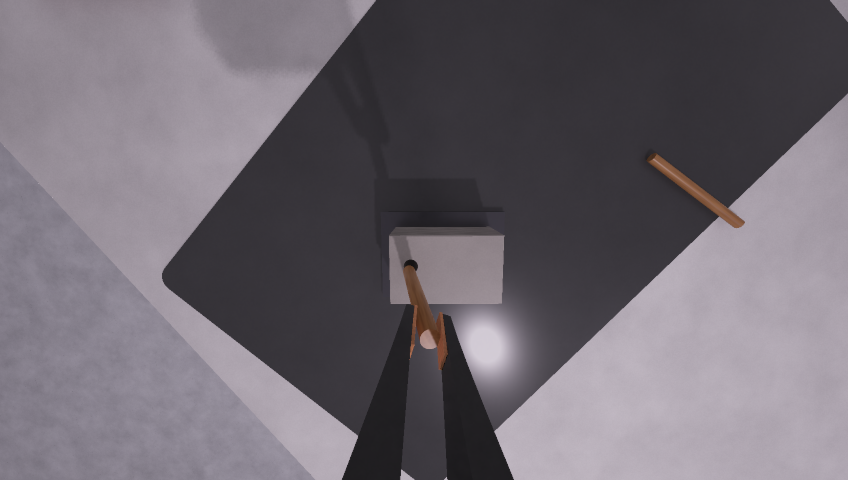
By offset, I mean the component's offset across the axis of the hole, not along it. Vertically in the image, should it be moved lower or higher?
Higher

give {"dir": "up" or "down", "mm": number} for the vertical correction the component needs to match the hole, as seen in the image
{"dir": "up", "mm": 2.6}

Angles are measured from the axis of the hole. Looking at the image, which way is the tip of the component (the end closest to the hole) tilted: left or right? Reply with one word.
left

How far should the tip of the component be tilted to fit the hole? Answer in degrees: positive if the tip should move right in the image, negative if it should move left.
+8°

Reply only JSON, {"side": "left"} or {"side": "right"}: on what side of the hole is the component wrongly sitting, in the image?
{"side": "left"}

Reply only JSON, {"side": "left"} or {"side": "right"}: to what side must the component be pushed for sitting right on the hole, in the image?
{"side": "right"}

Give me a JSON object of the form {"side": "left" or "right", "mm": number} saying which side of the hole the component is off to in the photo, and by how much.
{"side": "left", "mm": 1.0}
